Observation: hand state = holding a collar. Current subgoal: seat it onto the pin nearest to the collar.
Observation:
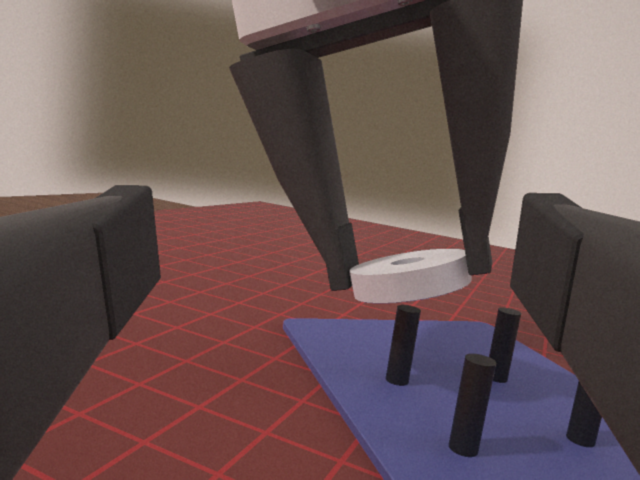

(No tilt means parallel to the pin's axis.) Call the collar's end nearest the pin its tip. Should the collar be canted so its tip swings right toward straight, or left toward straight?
Left
